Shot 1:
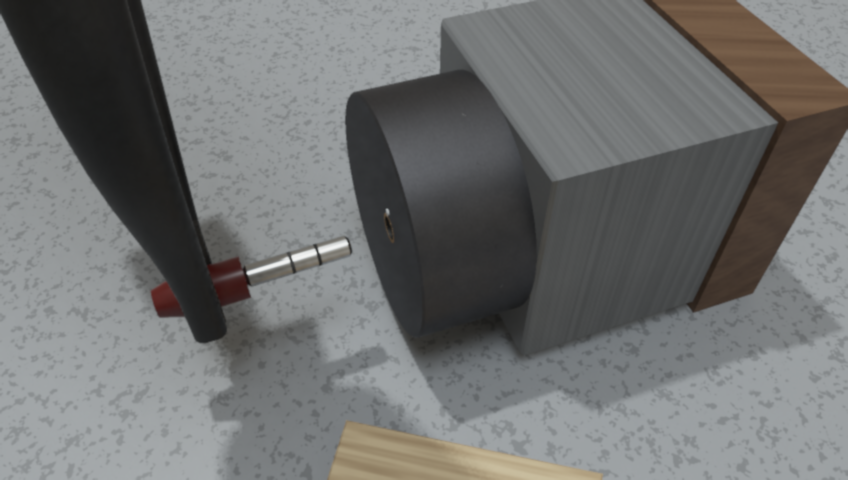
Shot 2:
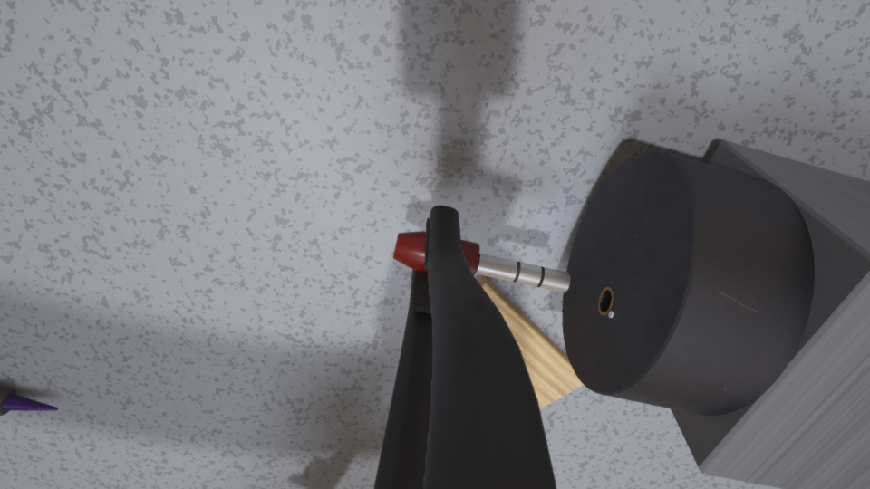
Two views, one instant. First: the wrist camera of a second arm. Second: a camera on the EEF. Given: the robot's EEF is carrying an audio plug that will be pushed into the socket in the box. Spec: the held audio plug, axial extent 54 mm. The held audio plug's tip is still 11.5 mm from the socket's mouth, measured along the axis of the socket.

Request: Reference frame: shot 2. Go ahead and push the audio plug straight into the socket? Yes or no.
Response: No. Move the audio plug 0.0028 m down in the image and 0.0027 m towards the camera. Then push it straight in.
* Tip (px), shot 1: (349, 245)
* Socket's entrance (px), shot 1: (389, 228)
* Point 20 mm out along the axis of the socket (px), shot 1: (319, 246)
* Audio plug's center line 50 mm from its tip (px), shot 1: (170, 299)
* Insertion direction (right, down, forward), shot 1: [0.94, -0.25, 0.23]
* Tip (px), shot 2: (569, 283)
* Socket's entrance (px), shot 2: (605, 301)
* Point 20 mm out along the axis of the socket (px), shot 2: (543, 286)
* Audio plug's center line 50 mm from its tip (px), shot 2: (408, 248)
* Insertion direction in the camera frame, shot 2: [0.96, 0.23, 0.13]
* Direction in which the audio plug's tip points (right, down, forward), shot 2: [0.97, 0.21, 0.10]
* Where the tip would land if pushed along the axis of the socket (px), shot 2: (603, 291)
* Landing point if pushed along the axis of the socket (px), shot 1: (388, 234)

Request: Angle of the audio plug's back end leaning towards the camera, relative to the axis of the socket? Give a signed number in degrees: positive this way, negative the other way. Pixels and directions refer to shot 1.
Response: 0
